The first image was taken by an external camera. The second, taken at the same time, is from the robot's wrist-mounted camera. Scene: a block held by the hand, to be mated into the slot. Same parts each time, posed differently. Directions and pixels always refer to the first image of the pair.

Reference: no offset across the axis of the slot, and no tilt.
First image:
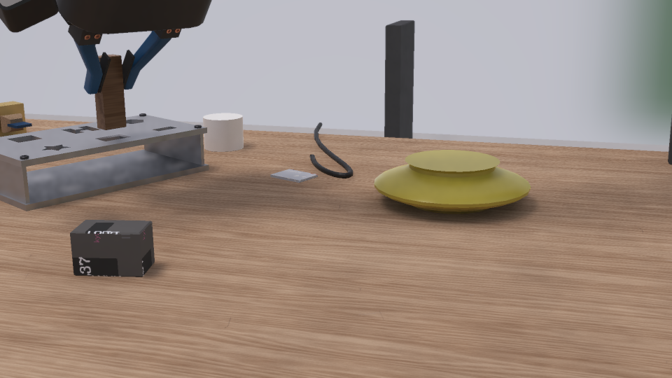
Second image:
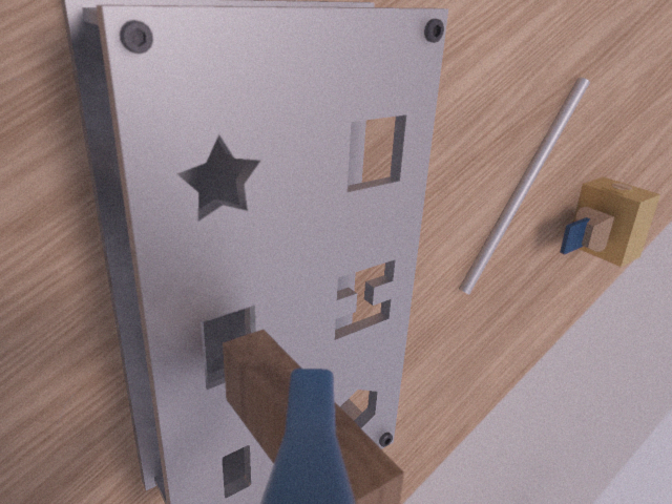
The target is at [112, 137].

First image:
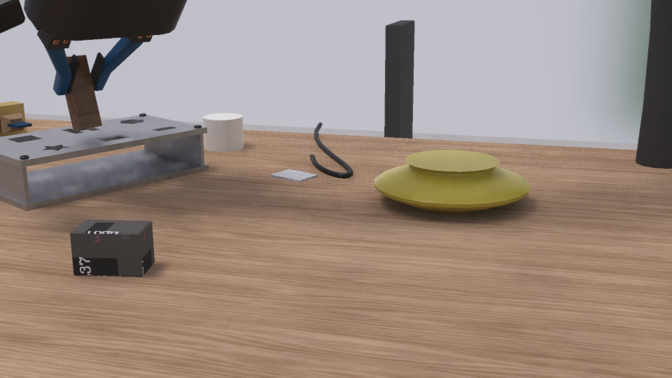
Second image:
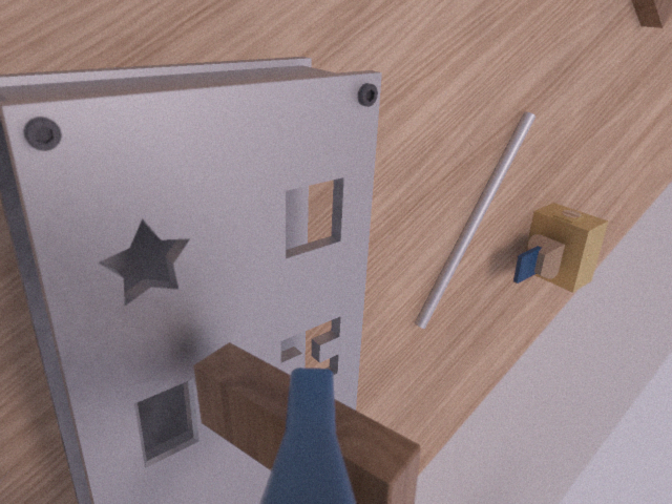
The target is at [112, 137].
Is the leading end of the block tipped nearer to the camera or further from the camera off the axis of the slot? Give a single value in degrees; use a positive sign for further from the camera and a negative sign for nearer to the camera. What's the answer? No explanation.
-12
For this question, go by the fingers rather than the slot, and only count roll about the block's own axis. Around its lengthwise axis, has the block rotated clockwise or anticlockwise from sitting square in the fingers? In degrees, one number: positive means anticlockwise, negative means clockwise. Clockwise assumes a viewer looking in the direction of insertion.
+1
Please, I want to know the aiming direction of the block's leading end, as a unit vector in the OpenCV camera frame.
[0.19, 0.97, 0.11]
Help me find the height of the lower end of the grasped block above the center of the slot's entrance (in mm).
9 mm
